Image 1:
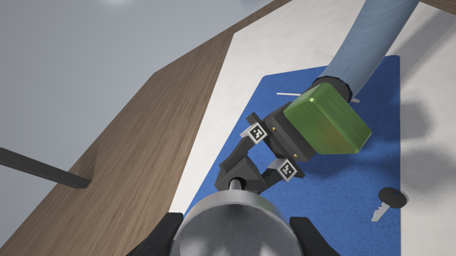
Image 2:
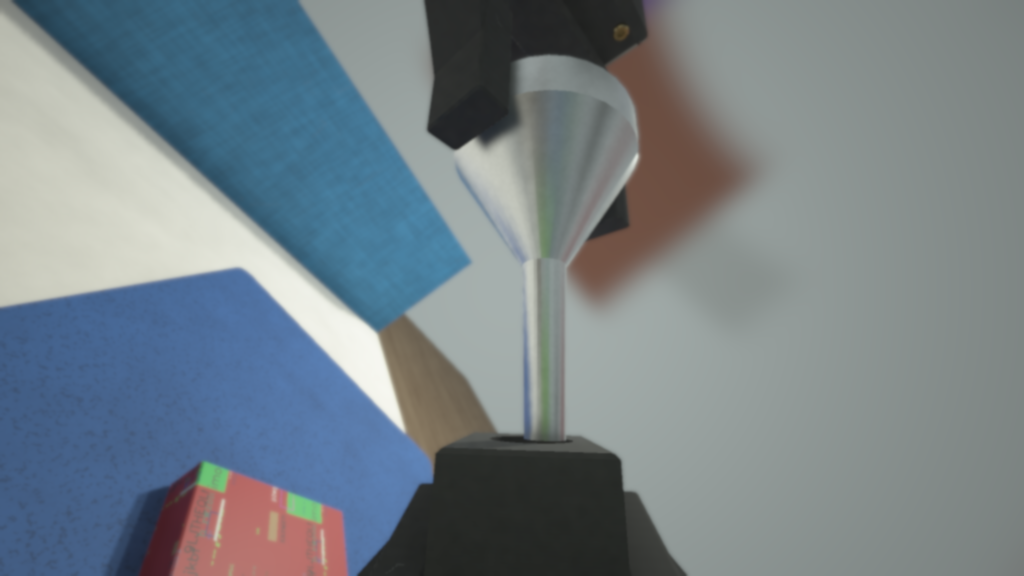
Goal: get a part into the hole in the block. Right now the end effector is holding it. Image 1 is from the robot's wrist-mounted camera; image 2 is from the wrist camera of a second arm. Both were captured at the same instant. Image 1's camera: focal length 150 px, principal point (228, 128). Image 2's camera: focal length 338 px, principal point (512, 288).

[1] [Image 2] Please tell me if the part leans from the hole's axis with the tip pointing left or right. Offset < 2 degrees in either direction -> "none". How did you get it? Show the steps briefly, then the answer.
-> Tip at (544, 438)
50 mm back along its center line: (544, 227)
If it were straight, that would be at (543, 227)
The difference has a component of 0.3 px right
At about 3.89 px/mm, that's 0.3 / 3.89 = 0.1 mm
Its tail end leans asin(0.1 / 50) = 0° that way
Final answer: none

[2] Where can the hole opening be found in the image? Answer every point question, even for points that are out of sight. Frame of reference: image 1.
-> (237, 186)

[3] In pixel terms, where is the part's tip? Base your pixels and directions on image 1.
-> (235, 184)

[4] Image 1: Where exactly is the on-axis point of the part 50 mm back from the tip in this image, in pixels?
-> (235, 220)

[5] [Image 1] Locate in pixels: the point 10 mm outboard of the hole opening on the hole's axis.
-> (238, 191)

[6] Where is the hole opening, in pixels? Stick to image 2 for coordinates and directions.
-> (531, 439)

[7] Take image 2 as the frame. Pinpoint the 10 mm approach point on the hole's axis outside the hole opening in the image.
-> (531, 389)

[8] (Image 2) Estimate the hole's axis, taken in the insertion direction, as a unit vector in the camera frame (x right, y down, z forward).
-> [-0.03, 0.94, -0.33]

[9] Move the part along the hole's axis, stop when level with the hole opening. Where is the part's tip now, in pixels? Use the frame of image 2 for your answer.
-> (544, 439)

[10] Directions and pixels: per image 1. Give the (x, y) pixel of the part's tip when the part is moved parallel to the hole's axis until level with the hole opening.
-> (235, 184)
